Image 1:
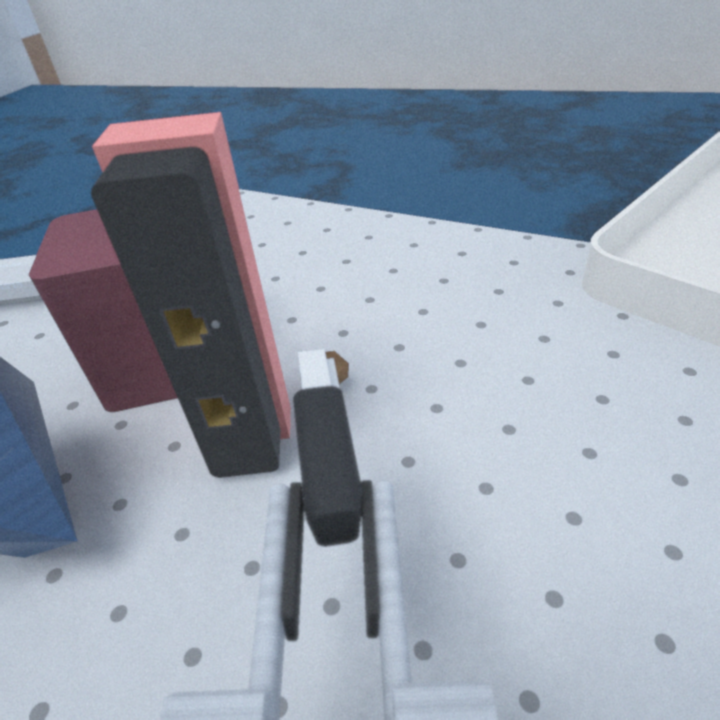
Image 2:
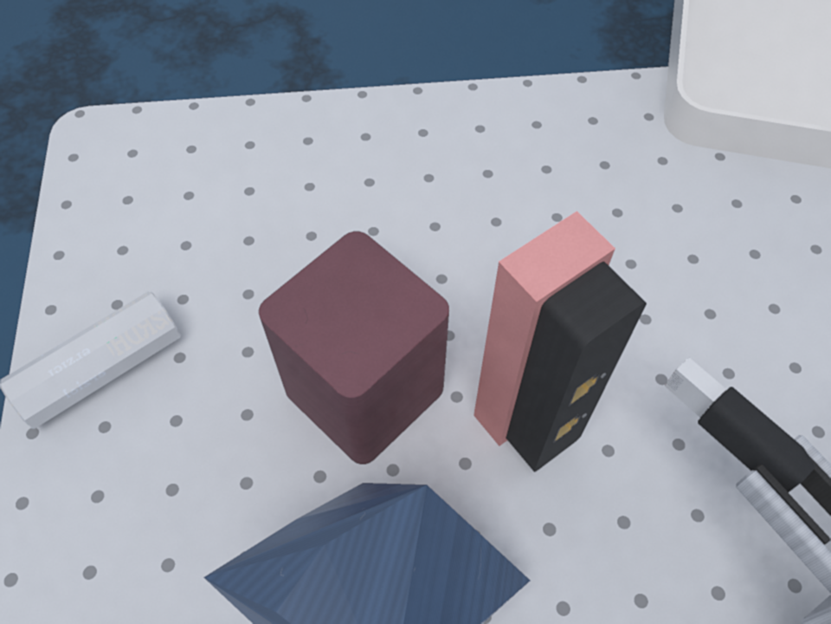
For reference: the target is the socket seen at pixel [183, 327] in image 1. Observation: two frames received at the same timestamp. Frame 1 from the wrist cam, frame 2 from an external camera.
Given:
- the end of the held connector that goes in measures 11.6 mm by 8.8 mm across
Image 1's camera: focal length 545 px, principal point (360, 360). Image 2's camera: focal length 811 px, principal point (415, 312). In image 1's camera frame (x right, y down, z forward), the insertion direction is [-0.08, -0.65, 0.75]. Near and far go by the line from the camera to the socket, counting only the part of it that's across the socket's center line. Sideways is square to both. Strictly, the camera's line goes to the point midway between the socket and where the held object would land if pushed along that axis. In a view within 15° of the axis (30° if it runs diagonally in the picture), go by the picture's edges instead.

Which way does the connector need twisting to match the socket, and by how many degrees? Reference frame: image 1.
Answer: Counterclockwise, 5°
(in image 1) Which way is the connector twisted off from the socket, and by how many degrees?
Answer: Clockwise, 5°
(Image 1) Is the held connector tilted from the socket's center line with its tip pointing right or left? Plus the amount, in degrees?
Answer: 5° left
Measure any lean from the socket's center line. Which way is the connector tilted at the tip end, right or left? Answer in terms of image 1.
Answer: Left
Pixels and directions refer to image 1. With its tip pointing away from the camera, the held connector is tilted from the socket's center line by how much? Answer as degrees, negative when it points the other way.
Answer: 1
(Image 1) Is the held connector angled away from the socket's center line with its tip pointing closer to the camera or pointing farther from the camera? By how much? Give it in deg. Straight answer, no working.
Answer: 1° farther
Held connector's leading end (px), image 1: (312, 367)
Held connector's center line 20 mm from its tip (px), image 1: (321, 423)
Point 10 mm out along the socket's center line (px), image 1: (176, 352)
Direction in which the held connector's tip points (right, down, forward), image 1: [-0.17, -0.64, 0.75]
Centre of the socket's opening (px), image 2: (582, 390)
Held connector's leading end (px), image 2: (676, 371)
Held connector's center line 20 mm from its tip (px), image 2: (726, 415)
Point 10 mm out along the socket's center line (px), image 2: (604, 414)
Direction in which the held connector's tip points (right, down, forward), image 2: [-0.66, -0.65, 0.36]
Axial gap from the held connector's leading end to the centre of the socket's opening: 11 mm
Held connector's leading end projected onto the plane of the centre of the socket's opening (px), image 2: (651, 346)
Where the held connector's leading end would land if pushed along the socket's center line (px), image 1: (312, 340)
